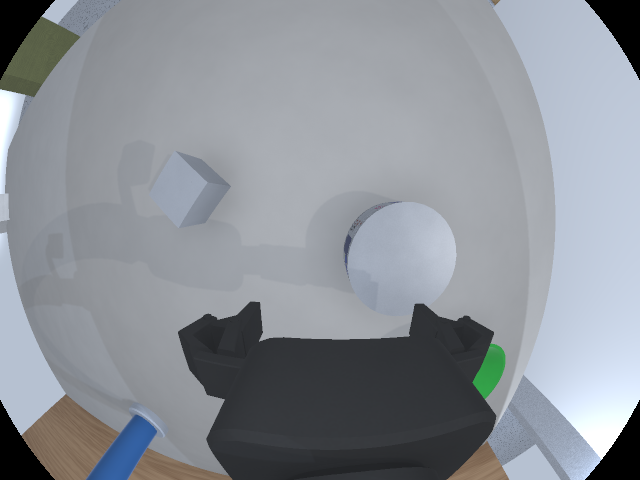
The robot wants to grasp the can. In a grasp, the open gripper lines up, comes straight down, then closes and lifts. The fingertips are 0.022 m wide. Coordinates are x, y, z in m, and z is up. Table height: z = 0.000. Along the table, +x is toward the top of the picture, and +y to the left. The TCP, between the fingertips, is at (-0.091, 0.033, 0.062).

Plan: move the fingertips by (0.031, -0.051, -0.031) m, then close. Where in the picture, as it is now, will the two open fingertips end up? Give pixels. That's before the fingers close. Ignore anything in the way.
(342, 257) and (459, 258)

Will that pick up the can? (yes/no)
yes
